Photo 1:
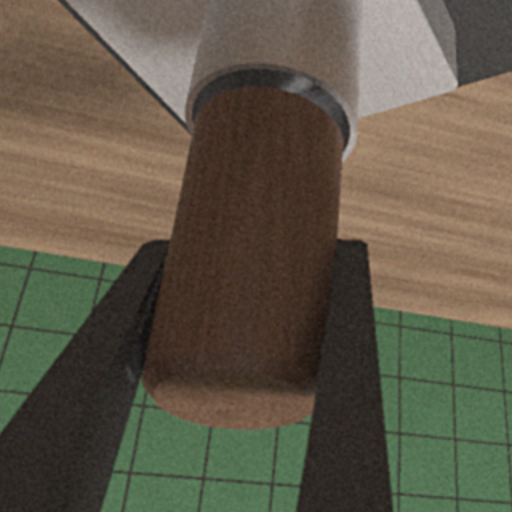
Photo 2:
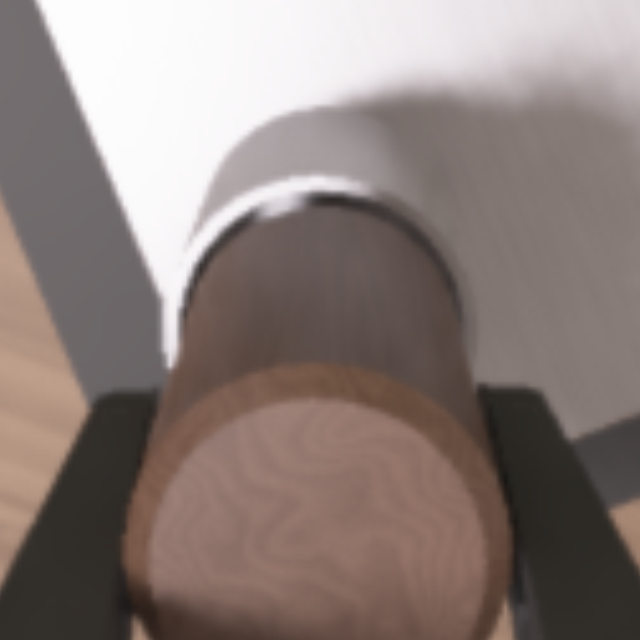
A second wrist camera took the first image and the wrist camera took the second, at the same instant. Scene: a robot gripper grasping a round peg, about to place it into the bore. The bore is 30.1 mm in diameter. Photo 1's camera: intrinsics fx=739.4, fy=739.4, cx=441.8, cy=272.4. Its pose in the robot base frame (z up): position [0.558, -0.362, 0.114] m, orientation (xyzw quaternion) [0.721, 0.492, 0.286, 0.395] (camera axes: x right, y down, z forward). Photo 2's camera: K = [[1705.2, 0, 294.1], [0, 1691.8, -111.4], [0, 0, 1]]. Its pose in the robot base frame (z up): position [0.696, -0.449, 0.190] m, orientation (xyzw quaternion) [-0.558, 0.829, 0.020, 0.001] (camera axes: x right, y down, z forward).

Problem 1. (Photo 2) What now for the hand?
It's lined up and straight, so slide it straight in.
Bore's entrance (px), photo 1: x=272, y=127
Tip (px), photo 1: x=271, y=132
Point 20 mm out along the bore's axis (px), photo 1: x=261, y=210
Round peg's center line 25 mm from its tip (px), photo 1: x=256, y=239
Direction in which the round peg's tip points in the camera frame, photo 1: [-0.02, -0.85, 0.52]
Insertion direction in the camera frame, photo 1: [-0.02, -0.85, 0.52]
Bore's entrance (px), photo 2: x=320, y=331
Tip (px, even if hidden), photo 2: x=322, y=335
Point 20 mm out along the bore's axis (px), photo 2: x=318, y=394
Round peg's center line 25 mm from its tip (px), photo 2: x=320, y=418
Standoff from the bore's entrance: 1.3 mm
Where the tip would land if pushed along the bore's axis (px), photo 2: x=322, y=331
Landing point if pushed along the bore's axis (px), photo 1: x=271, y=127
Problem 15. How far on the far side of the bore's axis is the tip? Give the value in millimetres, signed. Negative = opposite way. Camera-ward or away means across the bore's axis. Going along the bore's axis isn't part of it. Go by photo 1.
0.1
